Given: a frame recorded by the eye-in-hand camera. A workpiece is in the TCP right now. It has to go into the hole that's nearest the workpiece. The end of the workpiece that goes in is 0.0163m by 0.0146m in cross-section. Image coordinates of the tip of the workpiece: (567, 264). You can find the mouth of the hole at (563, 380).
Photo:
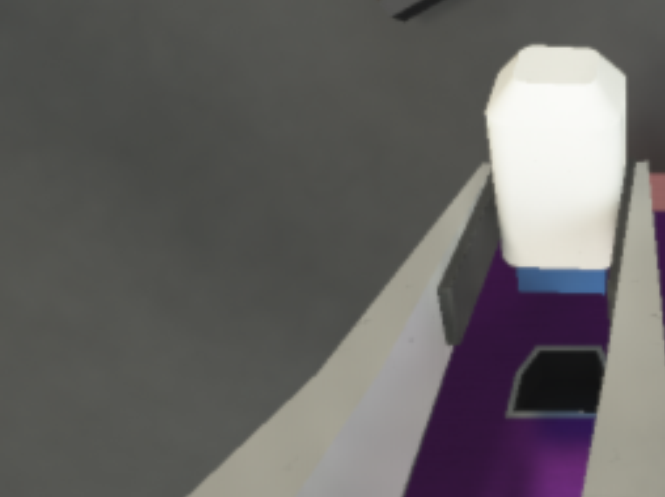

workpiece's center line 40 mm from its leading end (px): (559, 103)
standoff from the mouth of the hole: 18.6 mm
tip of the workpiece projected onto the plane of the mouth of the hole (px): (571, 331)
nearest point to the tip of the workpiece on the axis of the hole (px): (557, 311)
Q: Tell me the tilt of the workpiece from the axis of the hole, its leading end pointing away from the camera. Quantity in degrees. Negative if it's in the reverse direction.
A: 7
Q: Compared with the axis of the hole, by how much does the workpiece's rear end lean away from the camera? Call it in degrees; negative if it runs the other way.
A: -7
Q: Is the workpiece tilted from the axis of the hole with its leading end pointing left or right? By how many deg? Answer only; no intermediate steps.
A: left, 1°
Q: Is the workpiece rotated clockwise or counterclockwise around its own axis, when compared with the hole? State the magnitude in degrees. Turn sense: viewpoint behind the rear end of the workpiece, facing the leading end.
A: 0°
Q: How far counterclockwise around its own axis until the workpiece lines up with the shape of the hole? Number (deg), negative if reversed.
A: 0
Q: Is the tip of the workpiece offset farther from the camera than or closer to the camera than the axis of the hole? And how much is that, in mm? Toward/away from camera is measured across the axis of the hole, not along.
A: farther, 12.6 mm
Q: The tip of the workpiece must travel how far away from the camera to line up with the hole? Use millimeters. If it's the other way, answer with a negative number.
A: -12.6
